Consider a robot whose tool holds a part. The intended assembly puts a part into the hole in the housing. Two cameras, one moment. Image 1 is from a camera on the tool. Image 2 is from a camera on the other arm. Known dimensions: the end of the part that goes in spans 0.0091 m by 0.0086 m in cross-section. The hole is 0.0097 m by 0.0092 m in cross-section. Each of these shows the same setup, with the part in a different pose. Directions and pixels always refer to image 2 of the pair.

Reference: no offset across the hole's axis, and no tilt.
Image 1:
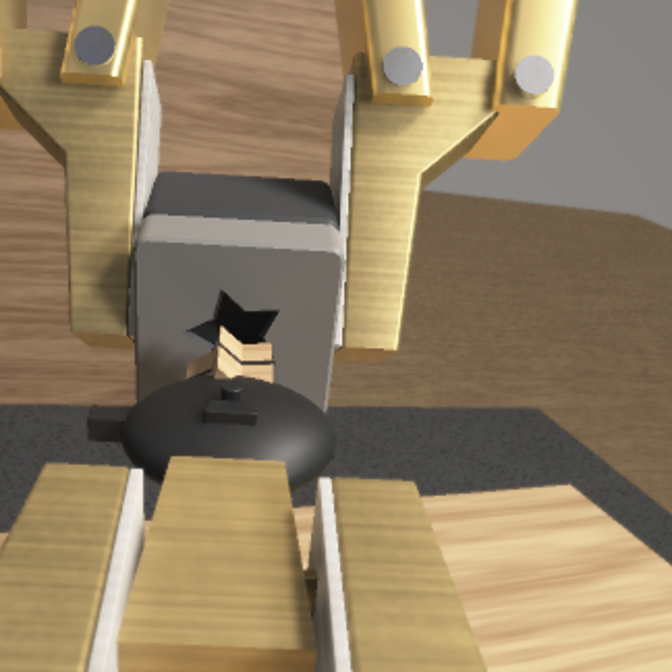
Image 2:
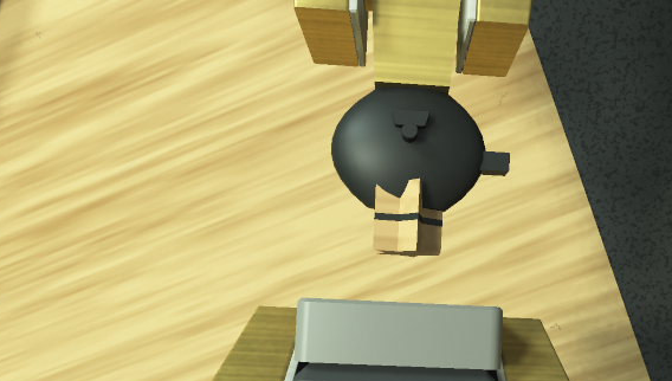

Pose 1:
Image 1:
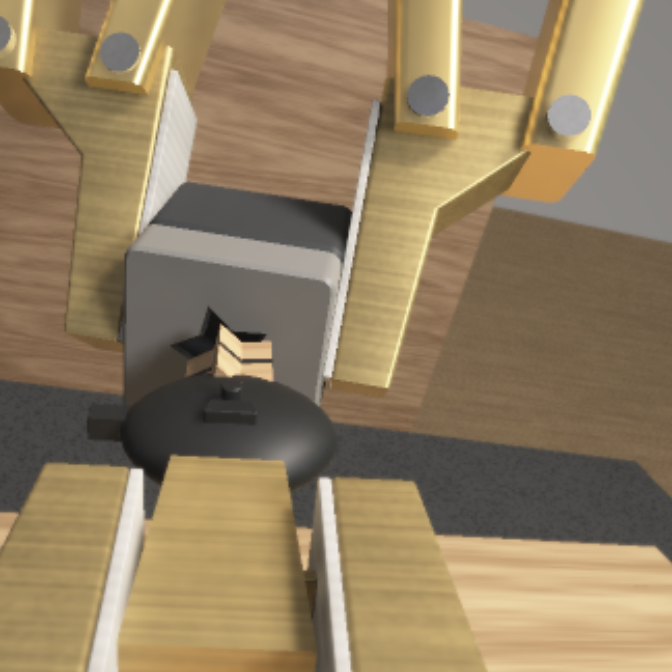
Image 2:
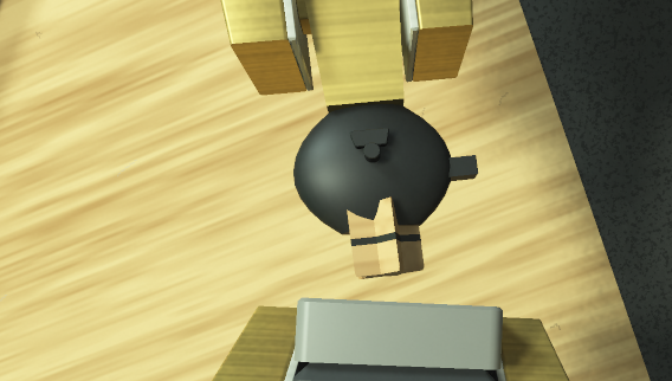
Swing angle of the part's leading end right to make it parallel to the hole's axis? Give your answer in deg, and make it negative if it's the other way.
-10
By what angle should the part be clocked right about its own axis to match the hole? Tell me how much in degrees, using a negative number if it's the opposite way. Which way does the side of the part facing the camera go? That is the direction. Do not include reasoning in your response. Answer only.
-2
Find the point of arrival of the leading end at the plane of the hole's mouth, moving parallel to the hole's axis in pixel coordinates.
(385,301)
